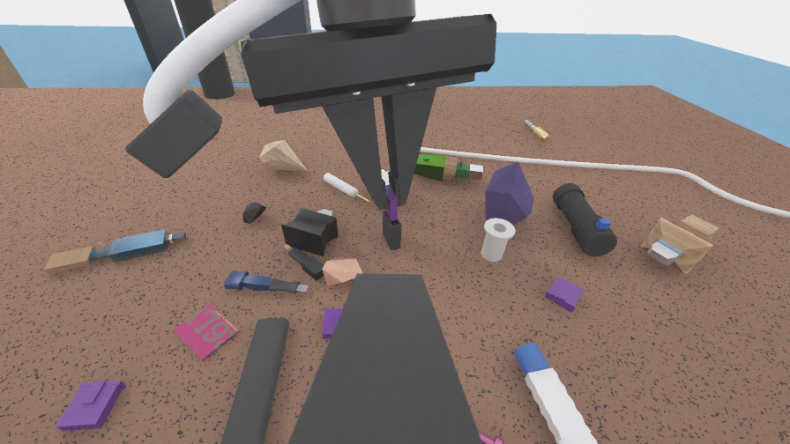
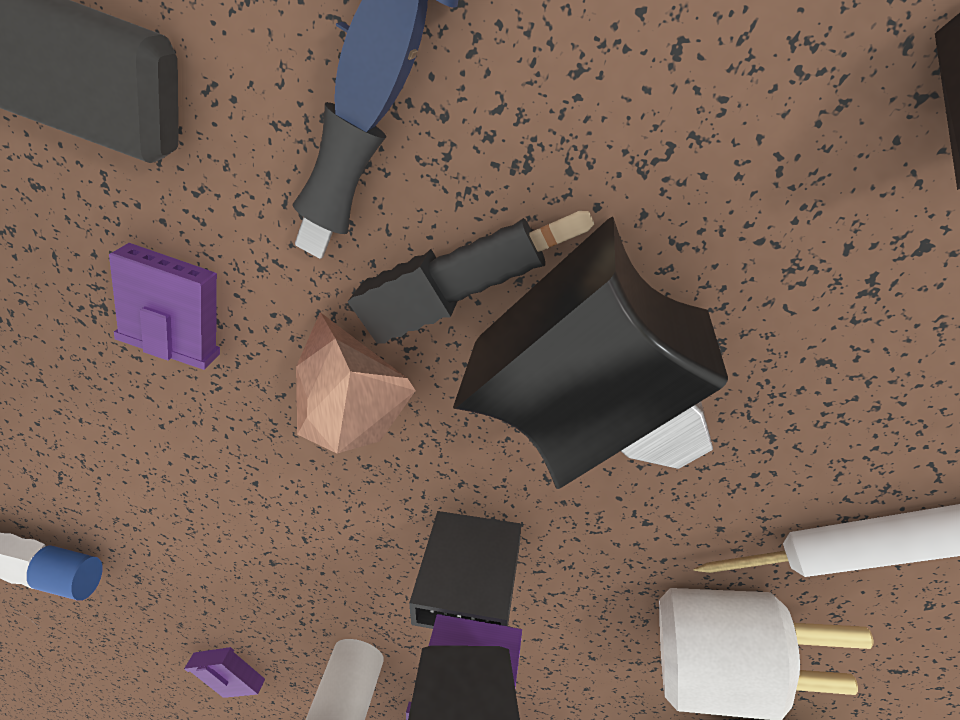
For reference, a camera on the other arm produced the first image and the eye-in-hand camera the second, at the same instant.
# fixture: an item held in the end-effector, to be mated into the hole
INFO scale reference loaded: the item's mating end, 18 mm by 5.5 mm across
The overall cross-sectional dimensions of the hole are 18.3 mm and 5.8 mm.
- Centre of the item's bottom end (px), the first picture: (390, 213)
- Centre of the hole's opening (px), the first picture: (392, 217)
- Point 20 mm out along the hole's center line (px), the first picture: (392, 196)
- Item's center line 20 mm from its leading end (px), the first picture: (389, 193)
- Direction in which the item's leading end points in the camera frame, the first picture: [0.03, 0.76, 0.65]
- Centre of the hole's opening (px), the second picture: (457, 622)
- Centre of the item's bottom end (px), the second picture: (479, 628)
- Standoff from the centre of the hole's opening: 0.3 mm
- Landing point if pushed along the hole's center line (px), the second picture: (479, 627)
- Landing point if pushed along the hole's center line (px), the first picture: (390, 213)
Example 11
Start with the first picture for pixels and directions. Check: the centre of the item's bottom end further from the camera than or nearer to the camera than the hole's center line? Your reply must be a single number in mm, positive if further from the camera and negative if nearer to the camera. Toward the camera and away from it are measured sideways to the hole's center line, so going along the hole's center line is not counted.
+4.4
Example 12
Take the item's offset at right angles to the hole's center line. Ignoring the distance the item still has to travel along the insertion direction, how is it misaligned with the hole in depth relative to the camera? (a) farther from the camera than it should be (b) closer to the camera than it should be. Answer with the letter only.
a
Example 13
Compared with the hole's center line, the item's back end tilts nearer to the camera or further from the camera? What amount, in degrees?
Nearer, 1°
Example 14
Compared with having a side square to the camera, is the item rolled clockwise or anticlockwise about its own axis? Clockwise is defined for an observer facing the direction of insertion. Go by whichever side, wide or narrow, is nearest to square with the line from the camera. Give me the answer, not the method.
Anticlockwise
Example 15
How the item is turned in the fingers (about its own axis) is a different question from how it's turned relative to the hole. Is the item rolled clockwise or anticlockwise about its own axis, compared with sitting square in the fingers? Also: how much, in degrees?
0°
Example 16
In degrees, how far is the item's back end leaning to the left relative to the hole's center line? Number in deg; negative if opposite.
+4
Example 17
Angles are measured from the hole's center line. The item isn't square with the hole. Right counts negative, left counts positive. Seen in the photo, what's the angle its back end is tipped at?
4°
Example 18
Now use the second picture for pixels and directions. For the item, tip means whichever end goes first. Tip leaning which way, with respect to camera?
Away from the camera.
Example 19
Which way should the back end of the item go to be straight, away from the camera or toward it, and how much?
Away from the camera, 4 degrees.
